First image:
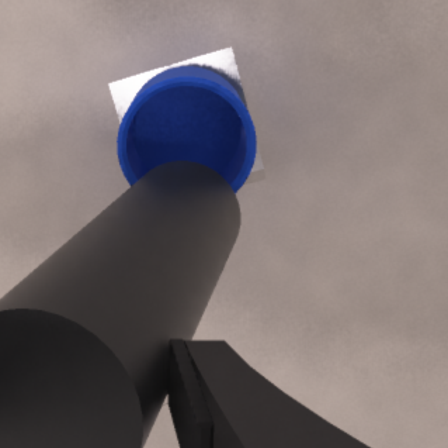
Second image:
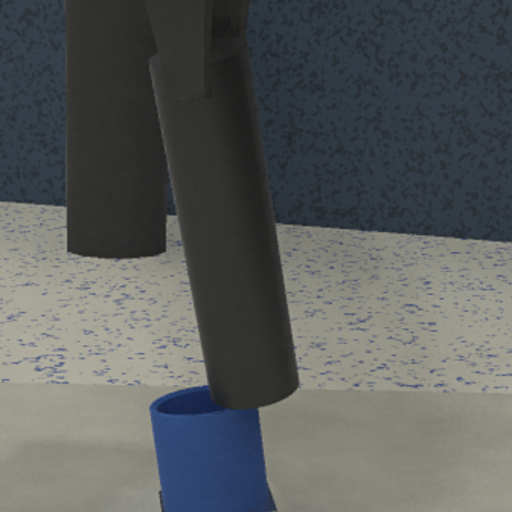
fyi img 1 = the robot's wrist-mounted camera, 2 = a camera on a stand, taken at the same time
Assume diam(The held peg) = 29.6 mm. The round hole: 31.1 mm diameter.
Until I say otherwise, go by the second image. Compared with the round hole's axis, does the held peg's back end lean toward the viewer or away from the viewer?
Toward
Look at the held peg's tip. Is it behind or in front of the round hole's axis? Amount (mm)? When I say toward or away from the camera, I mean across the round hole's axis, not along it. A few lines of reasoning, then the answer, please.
Tip at [254, 388], round hole at [202, 399]
Gap along the axis ≈ 2.7 mm
Pushed straight in, it lands at [255, 396]
Its miss has a component of 3.7 px toward the viewer
Scale that way ≈ 0.83 px/mm
Offset = 3.7 / 0.83 = 4.5 mm
=> 4.5 mm in front
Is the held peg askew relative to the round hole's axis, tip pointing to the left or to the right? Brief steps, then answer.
Tip at [254, 388]
50 mm back along its center line: [230, 245]
If it were straight, that would be at [236, 236]
The difference has a component of 7.3 px to the left
At about 3.18 px/mm, that's 7.3 / 3.18 = 2.3 mm
Its back end leans asin(2.3 / 50) = 3° that way, so its tip points to the right
=> Right
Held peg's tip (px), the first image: [183, 216]
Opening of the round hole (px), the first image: [185, 146]
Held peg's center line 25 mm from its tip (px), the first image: [163, 242]
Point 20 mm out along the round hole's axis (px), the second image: [194, 341]
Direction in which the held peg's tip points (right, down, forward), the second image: [0.19, 0.85, 0.49]
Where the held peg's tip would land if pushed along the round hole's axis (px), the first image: [183, 213]
